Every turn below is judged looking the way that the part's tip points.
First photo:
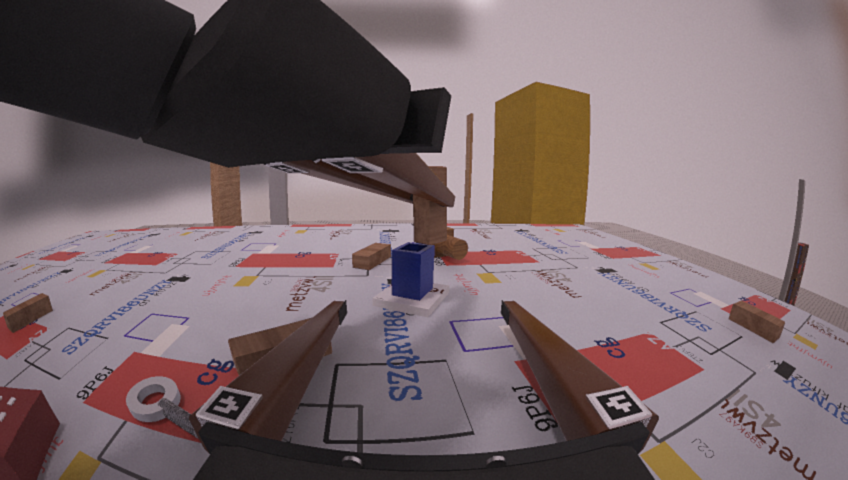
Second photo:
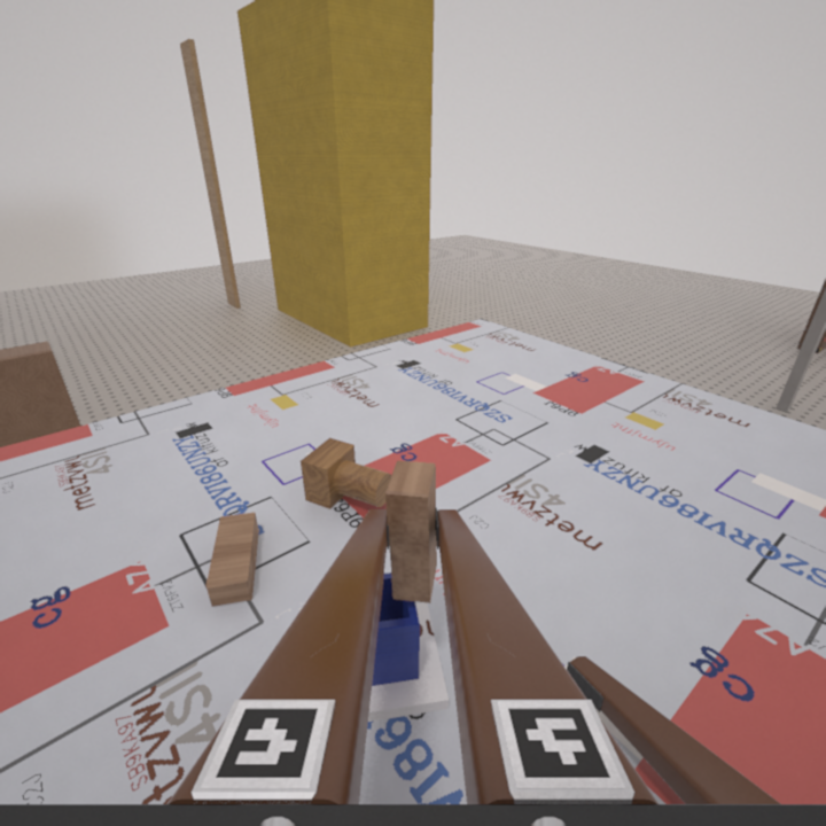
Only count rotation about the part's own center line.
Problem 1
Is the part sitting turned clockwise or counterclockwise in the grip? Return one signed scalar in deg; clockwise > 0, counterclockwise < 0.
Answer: 9.9
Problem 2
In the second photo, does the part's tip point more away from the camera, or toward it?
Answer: Away
